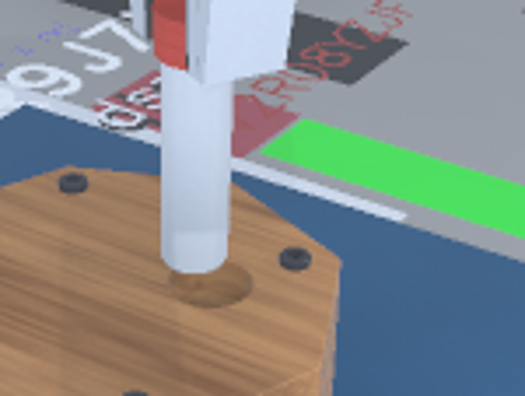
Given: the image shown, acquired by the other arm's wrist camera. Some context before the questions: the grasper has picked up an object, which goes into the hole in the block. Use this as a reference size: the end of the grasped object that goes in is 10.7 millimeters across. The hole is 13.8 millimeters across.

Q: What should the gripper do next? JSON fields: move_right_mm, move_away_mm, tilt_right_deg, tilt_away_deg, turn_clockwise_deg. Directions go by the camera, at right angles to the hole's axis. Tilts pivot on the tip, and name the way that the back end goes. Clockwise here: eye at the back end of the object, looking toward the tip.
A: {"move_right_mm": 2.6, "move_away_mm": -3.0, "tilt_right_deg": -1, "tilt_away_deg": 2, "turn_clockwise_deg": 0}
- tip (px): (193, 256)
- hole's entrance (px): (210, 283)
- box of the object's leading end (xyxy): [163, 239, 224, 273]
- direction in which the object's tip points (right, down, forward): [-0.05, 0.83, 0.56]
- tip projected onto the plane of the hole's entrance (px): (193, 272)
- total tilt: 2°
